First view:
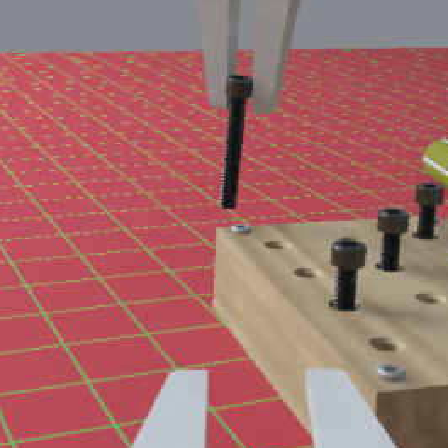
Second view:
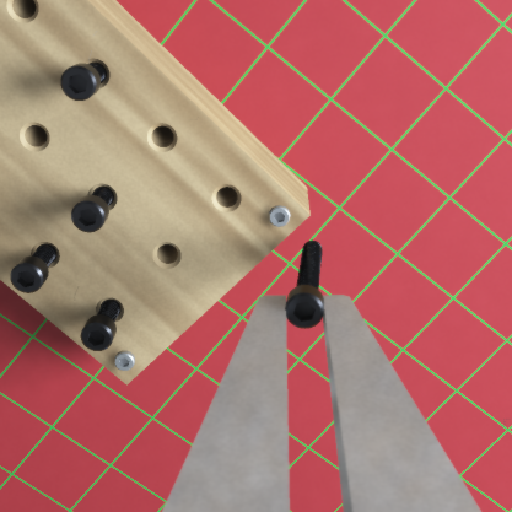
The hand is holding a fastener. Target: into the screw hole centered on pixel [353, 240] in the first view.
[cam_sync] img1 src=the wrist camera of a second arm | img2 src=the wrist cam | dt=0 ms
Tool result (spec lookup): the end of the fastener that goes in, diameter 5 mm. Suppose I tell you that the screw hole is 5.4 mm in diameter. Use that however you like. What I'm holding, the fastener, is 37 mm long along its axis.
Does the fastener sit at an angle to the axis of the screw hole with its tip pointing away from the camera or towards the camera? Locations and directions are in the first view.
away

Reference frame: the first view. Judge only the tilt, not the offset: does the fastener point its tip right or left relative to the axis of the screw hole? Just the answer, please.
left

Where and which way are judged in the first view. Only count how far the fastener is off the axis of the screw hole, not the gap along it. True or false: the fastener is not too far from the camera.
False

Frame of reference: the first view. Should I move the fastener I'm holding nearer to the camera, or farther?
I should move it nearer.
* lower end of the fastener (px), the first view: [227, 206]
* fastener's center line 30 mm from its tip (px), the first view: [238, 104]
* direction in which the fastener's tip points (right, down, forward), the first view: [-0.10, 0.93, 0.34]
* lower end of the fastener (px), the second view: [312, 249]
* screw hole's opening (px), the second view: [166, 255]
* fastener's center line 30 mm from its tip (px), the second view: [306, 297]
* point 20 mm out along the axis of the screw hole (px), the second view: [153, 289]
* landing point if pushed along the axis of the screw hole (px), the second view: [311, 243]
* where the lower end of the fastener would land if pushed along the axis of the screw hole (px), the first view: [227, 220]
